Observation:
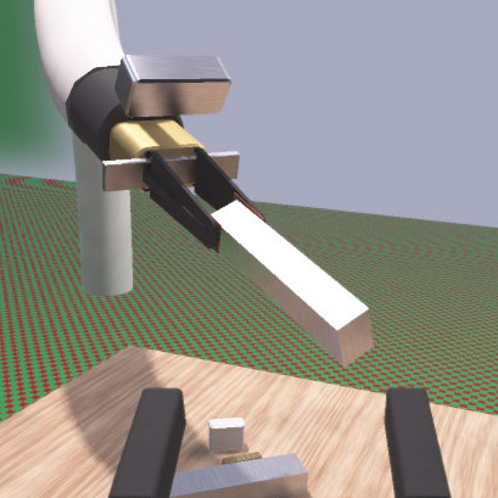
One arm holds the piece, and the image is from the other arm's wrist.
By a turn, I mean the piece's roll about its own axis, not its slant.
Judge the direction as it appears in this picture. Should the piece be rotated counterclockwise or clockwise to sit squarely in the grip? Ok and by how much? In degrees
clockwise, 23 degrees
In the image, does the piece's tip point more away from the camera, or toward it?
toward
